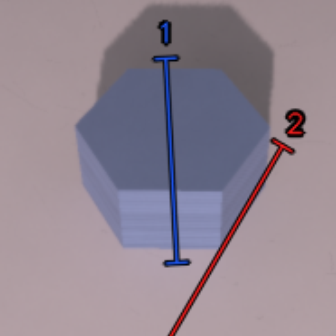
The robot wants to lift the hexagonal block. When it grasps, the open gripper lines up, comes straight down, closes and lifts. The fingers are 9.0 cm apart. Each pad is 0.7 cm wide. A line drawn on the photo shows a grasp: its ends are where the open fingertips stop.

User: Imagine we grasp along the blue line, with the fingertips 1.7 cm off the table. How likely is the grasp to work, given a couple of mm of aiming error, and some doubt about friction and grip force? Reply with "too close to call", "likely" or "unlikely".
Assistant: likely
